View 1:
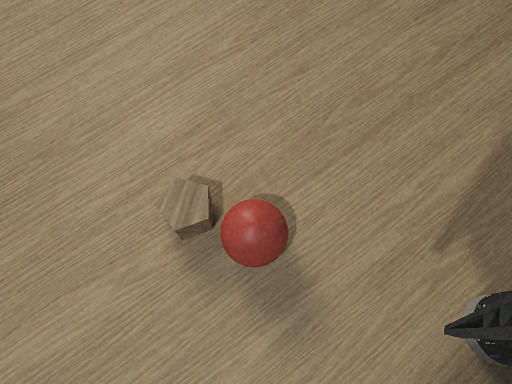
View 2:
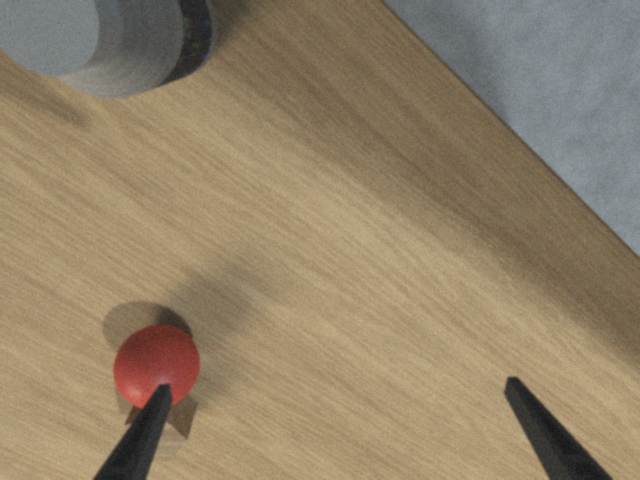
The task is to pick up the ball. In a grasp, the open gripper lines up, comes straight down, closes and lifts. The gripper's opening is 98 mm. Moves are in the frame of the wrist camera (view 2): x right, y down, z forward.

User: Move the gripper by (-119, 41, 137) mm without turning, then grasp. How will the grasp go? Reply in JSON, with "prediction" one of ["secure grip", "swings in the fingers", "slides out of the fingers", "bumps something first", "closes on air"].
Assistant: {"prediction": "secure grip"}

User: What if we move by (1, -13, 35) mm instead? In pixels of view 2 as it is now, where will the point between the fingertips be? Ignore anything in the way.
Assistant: (339, 322)

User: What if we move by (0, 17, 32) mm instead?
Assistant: (336, 405)

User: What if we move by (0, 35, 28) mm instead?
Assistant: (336, 459)

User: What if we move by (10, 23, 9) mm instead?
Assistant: (372, 450)

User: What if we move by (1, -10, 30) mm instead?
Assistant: (338, 331)

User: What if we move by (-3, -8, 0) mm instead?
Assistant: (329, 362)
